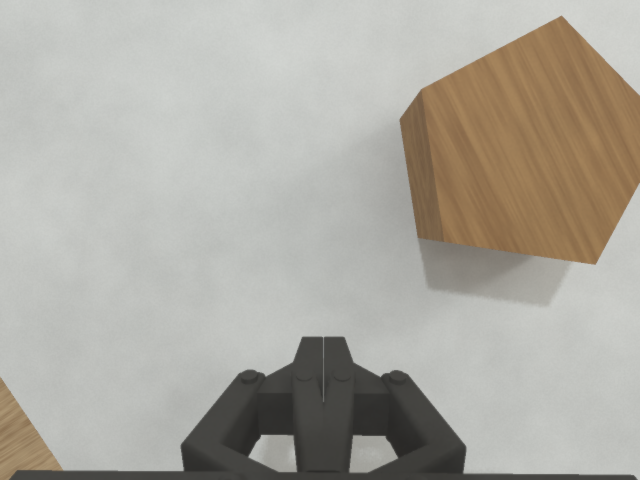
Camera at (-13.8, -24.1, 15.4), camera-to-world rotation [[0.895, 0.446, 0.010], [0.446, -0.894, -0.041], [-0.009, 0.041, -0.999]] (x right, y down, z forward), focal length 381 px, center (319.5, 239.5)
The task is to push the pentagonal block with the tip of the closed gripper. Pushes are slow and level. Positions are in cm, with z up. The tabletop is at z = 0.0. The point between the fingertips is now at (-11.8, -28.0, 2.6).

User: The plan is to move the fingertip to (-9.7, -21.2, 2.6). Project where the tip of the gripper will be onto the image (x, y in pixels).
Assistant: (472, 202)

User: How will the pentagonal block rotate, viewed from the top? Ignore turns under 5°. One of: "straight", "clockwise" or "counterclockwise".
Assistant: straight
